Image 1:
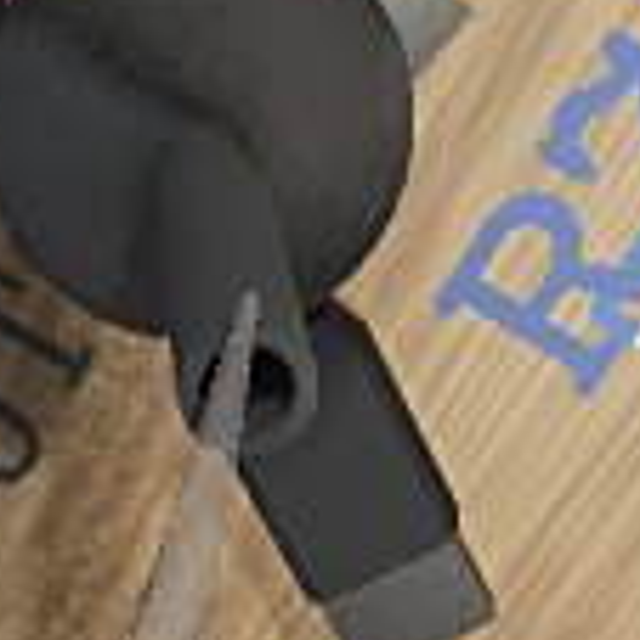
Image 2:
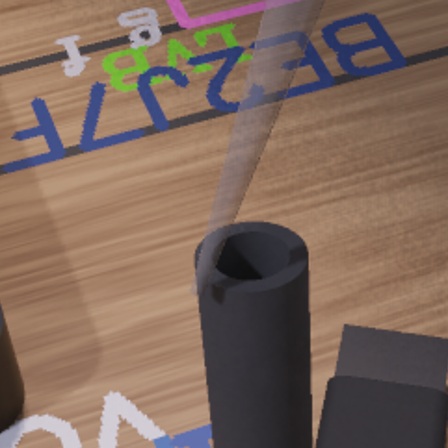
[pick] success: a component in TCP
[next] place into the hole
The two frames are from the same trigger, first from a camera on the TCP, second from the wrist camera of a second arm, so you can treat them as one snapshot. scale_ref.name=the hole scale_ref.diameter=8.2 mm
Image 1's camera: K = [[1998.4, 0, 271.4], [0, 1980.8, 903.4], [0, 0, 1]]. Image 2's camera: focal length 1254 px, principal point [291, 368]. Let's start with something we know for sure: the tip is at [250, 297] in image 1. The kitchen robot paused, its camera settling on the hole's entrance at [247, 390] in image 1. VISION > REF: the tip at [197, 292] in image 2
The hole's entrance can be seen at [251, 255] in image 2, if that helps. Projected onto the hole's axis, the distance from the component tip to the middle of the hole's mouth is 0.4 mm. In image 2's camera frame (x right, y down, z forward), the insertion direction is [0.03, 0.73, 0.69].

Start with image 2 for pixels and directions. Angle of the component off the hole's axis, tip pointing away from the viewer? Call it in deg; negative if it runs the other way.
-2

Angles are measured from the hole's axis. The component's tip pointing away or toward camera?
toward

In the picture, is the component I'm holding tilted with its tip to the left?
Yes

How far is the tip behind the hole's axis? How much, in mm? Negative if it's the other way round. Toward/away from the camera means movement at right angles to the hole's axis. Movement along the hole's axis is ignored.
-5.7

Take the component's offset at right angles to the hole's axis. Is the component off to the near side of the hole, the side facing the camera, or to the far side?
near
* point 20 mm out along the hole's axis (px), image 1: [268, 502]
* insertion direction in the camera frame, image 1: [-0.09, -0.62, 0.78]
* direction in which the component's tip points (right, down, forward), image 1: [0.14, -0.79, 0.59]
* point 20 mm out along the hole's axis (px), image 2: [240, 85]
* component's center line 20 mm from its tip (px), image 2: [254, 121]
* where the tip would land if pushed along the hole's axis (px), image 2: [197, 295]
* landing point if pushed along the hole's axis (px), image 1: [250, 296]
